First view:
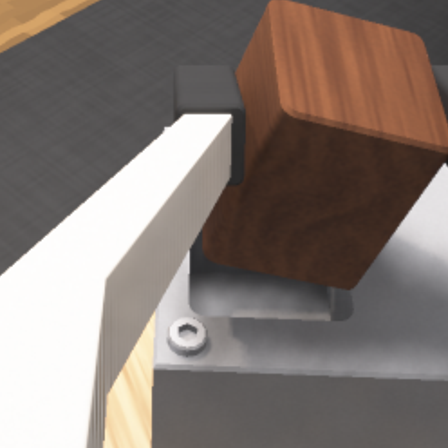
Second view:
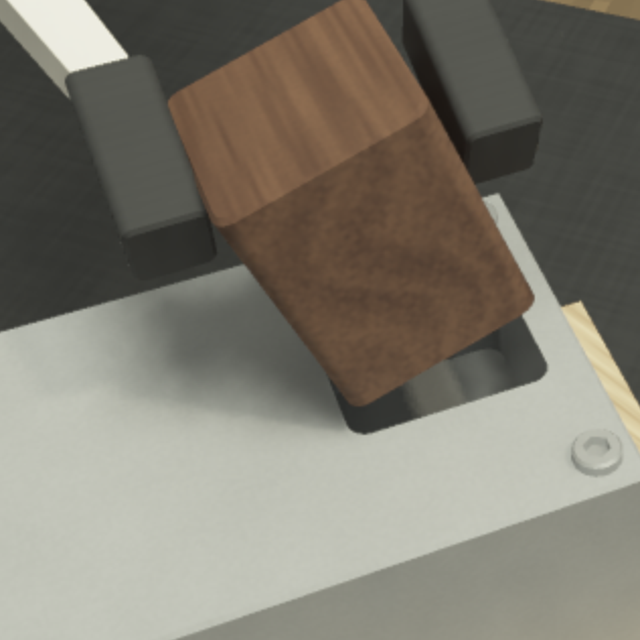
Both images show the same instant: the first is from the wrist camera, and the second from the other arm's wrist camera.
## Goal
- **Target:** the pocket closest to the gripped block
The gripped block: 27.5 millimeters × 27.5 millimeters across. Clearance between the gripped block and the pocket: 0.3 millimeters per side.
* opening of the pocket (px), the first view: (267, 255)
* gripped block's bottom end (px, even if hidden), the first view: (274, 215)
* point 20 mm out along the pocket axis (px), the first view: (277, 174)
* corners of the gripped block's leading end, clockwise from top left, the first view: (201, 145), (333, 175), (353, 290), (205, 260)
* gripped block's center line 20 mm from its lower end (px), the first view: (319, 137)
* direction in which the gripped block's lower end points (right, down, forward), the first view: [-0.30, 0.71, 0.64]
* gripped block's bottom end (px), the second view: (414, 296)
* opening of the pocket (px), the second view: (422, 336)
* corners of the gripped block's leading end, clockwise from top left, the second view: (301, 287), (466, 193), (535, 306), (357, 409)
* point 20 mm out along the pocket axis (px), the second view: (403, 228)
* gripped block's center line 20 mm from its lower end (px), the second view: (348, 193)
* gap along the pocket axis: 9.0 mm
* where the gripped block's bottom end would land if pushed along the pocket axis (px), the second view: (422, 343)
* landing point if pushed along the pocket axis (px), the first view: (269, 250)
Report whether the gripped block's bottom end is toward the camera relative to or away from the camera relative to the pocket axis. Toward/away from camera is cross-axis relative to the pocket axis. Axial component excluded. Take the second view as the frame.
toward
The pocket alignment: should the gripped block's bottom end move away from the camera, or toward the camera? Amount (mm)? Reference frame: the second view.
1.3 mm away
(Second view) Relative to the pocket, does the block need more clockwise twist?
Yes.
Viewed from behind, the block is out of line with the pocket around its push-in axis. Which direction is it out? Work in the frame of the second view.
Counterclockwise
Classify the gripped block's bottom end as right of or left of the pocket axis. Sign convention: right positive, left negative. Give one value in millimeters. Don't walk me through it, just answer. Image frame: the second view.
-0.2
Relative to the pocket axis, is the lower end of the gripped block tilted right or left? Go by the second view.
right
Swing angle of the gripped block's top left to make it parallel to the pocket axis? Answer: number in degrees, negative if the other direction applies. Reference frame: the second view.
-16.8
